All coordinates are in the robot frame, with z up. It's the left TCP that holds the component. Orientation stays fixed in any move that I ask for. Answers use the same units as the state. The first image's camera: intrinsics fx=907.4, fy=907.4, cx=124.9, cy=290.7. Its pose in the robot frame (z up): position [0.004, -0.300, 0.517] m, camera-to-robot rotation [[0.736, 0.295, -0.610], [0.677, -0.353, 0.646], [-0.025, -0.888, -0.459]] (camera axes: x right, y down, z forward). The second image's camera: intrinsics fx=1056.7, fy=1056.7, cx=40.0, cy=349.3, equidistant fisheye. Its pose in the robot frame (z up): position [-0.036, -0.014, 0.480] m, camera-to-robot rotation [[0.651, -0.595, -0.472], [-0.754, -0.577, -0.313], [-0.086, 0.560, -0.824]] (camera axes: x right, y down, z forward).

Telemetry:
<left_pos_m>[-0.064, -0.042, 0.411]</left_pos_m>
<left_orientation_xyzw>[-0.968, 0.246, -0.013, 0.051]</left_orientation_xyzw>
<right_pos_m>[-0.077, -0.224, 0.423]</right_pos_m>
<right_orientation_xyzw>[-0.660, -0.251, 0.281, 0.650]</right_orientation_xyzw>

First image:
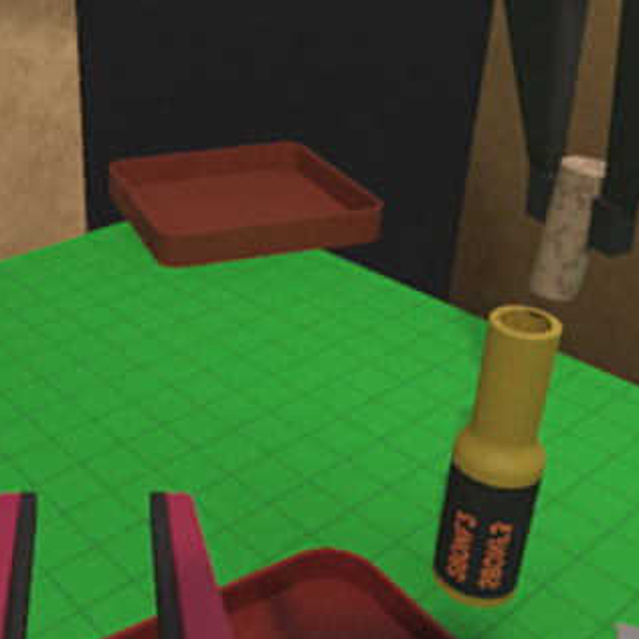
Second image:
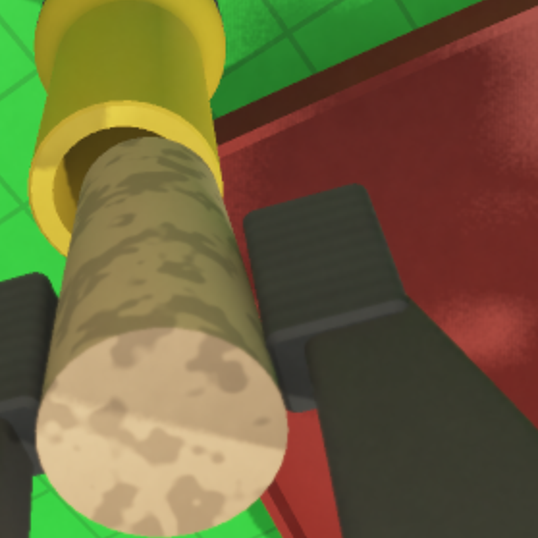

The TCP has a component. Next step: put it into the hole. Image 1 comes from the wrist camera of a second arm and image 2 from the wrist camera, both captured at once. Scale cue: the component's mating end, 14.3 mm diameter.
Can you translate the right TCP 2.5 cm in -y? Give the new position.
[-0.077, -0.249, 0.423]
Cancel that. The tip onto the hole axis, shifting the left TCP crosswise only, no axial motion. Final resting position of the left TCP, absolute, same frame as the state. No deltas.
[-0.069, -0.043, 0.411]
